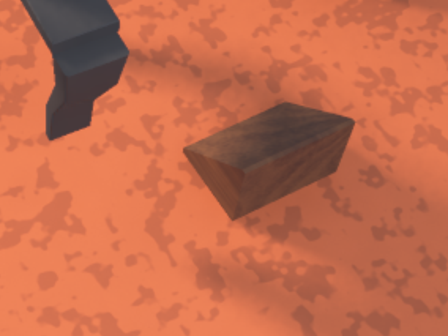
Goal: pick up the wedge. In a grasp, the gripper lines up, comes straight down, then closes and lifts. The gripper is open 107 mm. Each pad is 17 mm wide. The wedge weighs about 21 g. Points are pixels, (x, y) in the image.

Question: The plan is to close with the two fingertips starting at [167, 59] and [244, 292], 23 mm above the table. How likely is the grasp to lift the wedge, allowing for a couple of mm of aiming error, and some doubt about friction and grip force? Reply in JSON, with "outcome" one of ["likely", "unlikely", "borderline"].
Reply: {"outcome": "unlikely"}
